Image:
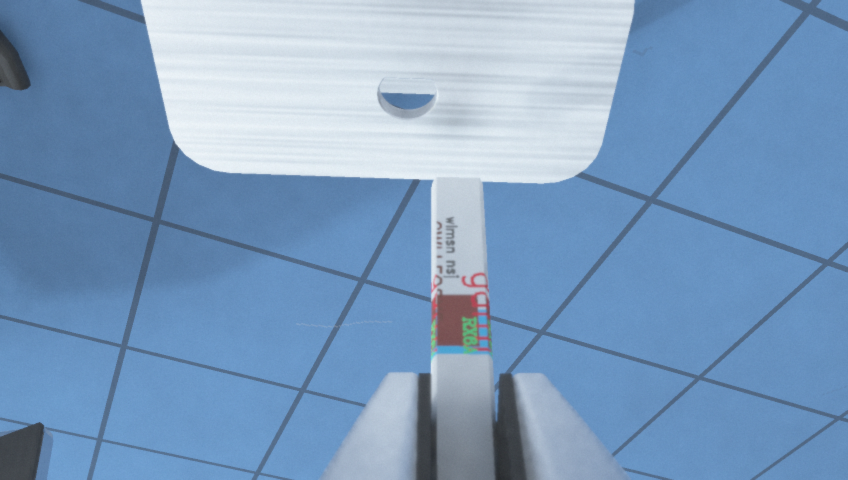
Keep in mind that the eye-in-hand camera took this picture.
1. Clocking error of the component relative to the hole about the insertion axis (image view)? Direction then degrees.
CCW 2 deg
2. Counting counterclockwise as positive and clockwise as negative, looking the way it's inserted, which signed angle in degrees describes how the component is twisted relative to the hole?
2°
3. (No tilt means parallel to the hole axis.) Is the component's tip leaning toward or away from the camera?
It's leaning toward the camera.
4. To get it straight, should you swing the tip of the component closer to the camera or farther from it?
farther
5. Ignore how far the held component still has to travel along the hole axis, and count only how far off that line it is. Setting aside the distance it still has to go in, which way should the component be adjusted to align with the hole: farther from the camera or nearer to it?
Nearer
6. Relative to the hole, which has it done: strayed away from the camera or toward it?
away
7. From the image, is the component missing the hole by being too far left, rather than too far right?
No
